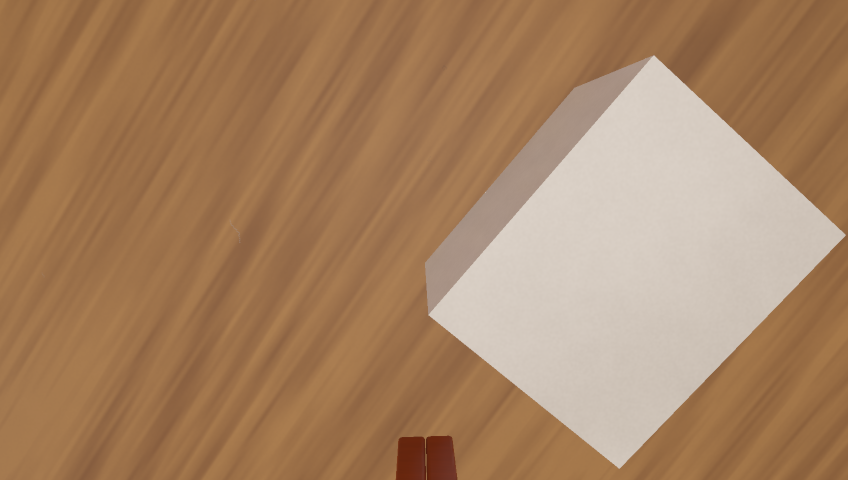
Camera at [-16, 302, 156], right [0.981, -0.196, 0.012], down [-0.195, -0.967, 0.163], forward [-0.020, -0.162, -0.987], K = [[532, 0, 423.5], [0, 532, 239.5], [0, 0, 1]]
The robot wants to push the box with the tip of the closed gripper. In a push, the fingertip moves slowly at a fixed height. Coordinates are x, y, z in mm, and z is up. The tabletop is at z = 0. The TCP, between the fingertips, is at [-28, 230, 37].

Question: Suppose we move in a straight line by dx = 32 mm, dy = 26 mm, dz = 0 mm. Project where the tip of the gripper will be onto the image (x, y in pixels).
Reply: [538, 334]

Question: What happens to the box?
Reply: It slides along with almost no turn.

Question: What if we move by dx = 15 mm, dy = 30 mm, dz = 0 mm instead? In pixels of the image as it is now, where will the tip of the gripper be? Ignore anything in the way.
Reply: [465, 329]

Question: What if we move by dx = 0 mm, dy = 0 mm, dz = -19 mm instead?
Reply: [424, 418]
